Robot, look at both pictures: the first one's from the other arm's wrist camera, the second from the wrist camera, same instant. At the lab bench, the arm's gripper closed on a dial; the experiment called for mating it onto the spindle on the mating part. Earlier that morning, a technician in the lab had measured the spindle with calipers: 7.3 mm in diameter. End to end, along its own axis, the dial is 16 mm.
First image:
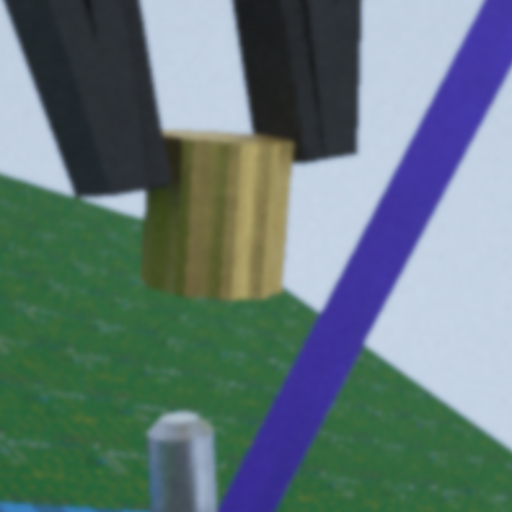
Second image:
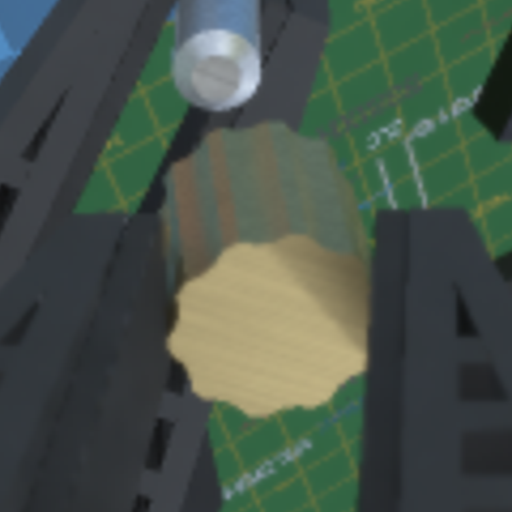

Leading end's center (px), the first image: [212, 284]
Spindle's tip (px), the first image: [179, 417]
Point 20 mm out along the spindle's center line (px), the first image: [171, 238]
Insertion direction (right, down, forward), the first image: [0.02, 0.98, 0.21]
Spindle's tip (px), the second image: [216, 78]
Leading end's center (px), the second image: [255, 207]
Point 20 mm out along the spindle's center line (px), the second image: [216, 191]
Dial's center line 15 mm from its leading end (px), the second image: [276, 321]
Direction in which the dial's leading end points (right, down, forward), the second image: [-0.20, -0.40, 0.89]
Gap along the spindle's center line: 15.2 mm
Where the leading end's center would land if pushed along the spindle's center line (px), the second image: [252, 120]
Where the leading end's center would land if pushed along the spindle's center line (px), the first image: [217, 422]

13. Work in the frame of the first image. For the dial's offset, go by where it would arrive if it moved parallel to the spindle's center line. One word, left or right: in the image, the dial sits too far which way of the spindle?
right

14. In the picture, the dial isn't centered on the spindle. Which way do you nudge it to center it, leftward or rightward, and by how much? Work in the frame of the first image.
Leftward, 4.1 mm

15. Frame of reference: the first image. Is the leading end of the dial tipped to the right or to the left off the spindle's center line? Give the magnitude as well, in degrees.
Left, 6°

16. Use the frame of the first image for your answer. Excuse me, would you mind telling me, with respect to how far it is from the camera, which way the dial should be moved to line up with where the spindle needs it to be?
Farther from the camera

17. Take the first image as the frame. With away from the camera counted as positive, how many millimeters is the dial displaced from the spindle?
-2.7 mm

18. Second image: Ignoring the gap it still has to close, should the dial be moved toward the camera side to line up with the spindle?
Yes

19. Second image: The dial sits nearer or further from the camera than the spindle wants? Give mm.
Further, 3.9 mm.
